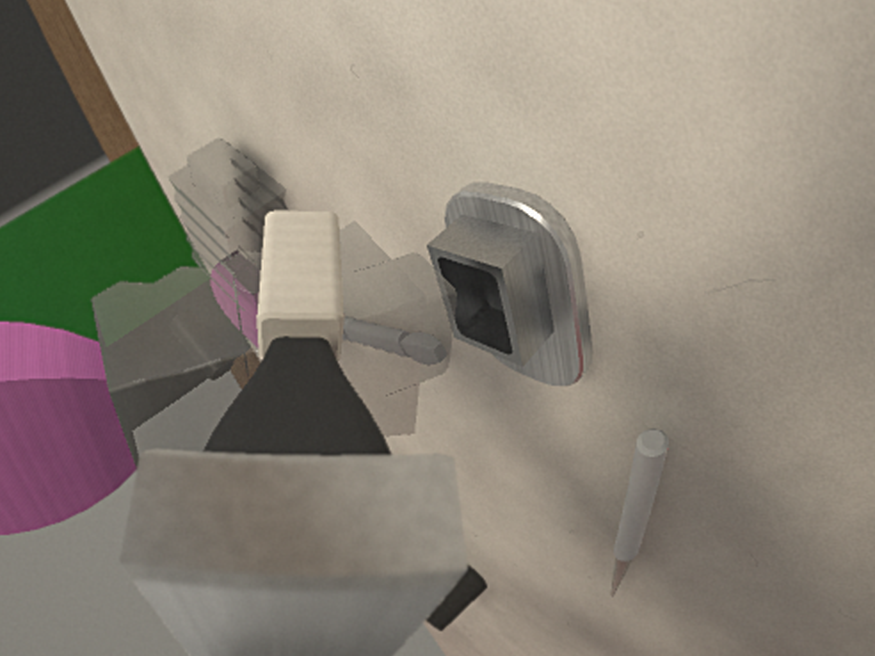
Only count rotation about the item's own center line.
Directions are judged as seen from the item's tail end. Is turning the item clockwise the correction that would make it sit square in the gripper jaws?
yes
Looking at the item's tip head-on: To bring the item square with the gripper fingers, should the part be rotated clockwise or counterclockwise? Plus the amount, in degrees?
counterclockwise, 10.7°
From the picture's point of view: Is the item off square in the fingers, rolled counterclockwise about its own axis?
yes
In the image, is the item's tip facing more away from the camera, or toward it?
away
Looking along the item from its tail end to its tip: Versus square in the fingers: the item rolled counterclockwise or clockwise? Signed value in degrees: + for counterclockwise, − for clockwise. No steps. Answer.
10.7
